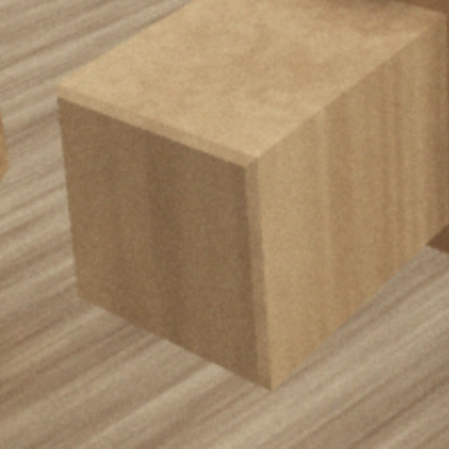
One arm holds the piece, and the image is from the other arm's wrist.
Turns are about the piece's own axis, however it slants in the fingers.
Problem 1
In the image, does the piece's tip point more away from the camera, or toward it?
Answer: toward
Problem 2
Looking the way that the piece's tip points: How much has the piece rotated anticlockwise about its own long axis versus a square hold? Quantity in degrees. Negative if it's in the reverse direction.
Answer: -22
